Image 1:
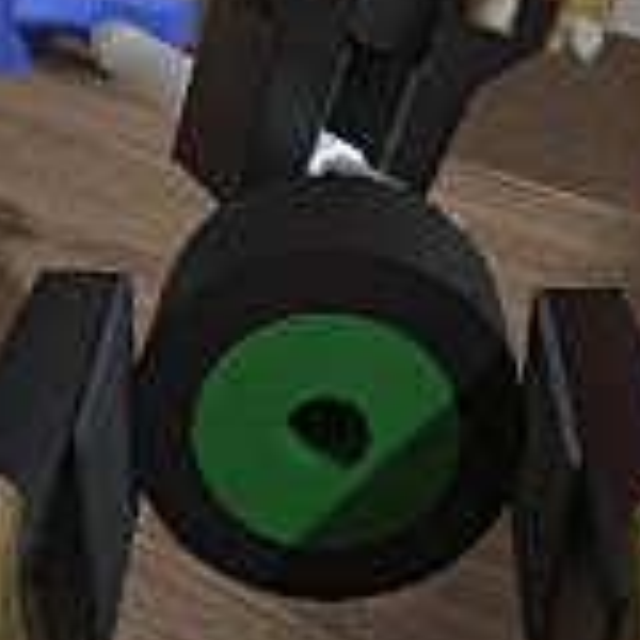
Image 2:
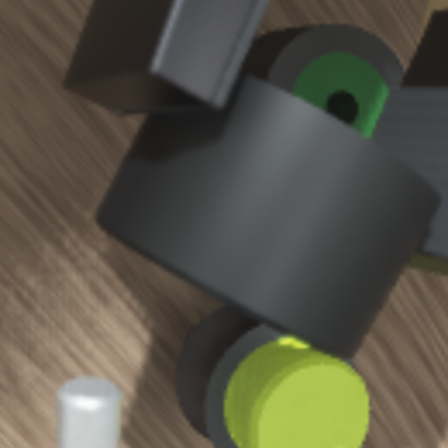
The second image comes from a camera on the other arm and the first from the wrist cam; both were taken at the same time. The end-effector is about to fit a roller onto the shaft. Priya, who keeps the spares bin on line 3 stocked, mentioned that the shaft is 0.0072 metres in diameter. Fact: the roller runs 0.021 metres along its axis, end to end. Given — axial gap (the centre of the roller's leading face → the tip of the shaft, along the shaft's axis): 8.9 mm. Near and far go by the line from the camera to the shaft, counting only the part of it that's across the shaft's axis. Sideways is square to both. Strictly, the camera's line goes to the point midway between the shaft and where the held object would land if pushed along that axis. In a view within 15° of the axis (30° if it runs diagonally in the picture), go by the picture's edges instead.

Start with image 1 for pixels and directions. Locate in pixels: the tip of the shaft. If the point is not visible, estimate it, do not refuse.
(438, 244)
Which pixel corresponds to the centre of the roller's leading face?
(330, 334)
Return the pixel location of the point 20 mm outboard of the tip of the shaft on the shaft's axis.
(541, 308)
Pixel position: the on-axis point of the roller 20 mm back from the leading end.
(327, 429)
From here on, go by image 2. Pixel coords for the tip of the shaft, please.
(89, 387)
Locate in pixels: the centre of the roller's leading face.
(222, 288)
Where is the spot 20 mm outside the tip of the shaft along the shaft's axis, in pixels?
(95, 210)
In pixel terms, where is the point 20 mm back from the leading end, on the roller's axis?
(304, 139)
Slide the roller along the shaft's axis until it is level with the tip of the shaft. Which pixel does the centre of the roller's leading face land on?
(216, 358)
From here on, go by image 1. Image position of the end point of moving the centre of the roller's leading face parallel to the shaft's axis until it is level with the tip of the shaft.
(293, 303)
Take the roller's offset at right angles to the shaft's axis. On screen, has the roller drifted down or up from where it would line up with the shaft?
Down
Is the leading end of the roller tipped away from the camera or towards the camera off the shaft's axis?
away
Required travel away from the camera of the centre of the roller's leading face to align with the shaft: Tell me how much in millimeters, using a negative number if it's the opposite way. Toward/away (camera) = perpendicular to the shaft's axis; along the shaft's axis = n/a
11
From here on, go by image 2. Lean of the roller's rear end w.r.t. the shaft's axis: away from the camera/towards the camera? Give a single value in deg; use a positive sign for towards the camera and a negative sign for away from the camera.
-12
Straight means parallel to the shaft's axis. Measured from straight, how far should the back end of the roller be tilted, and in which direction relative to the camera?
12°, toward the camera
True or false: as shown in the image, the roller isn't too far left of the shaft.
True
